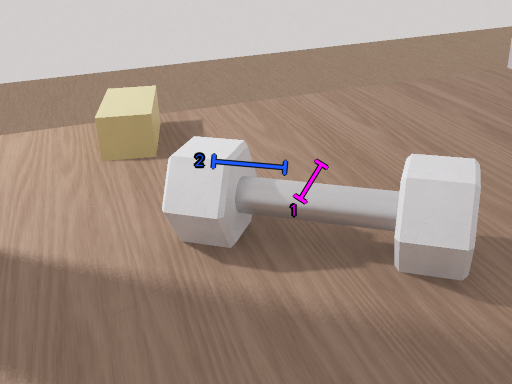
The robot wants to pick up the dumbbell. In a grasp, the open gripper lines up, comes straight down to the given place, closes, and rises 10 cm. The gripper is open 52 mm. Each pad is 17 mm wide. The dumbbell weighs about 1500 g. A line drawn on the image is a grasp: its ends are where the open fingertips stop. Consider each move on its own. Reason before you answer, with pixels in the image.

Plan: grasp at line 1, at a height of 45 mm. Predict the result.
Open fingertips: (300, 198) and (321, 164)
Way in: clear.
Between the pads: nothing. They close 2 mm short of it.
Answer: The fingers miss it, and close on air.

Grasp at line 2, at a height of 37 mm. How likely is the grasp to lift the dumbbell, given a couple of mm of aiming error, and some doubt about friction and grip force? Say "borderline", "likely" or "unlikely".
Open fingertips: (213, 161) and (285, 167)
Way in: a finger hits the dumbbell at (201, 149).
Answer: unlikely
